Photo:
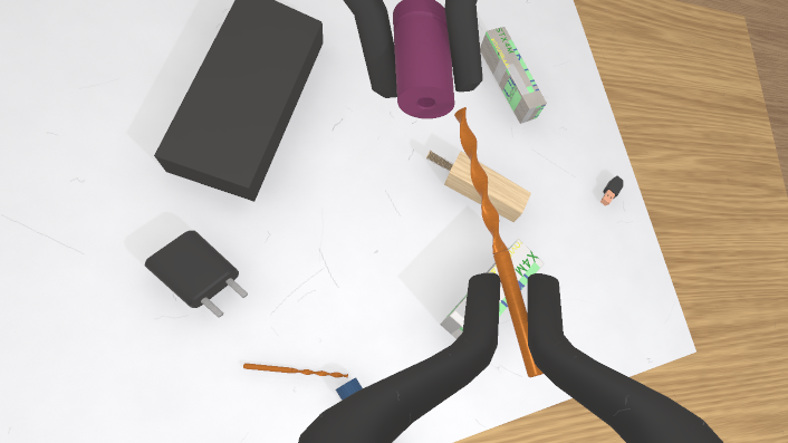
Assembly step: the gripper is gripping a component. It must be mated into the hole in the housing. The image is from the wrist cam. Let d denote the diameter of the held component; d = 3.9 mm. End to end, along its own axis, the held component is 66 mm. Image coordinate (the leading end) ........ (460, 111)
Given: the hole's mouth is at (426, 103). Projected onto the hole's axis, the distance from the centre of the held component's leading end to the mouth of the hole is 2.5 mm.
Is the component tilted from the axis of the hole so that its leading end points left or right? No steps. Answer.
Left
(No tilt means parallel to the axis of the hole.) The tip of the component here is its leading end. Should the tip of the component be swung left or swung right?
It should be swung right.
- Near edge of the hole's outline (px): (425, 98)
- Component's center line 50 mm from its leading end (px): (517, 308)
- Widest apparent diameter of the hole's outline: 18 px
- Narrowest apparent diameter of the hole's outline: 10 px
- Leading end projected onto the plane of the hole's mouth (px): (459, 101)
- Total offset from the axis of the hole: 8.0 mm
